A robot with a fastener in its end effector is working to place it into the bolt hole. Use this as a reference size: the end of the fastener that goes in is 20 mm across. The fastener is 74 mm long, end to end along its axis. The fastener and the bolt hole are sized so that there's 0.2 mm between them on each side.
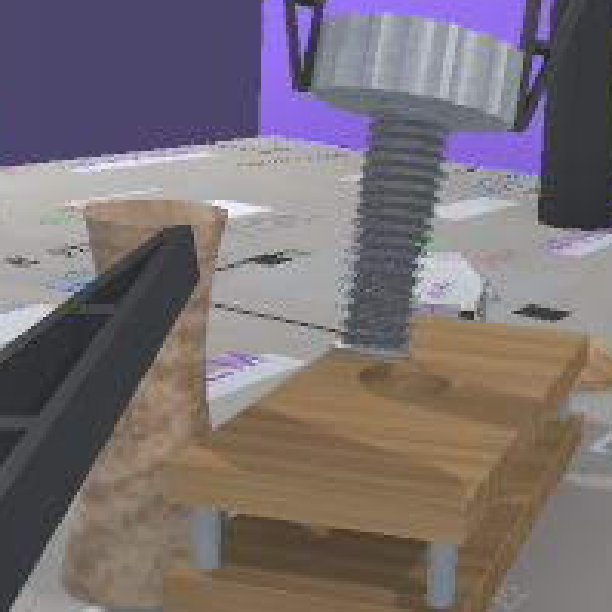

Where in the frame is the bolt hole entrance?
(412, 377)

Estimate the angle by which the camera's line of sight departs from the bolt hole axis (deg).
72°

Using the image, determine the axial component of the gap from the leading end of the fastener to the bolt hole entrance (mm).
5 mm

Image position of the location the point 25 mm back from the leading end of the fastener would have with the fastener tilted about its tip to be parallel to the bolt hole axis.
(376, 247)

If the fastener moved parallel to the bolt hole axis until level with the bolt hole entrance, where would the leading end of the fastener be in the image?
(370, 374)

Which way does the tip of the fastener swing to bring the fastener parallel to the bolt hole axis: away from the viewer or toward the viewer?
Away

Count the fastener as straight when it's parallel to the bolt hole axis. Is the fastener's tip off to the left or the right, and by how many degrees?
The left, 6°

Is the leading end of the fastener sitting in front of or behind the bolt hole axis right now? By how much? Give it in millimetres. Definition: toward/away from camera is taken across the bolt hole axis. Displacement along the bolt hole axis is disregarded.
Behind, 2 mm
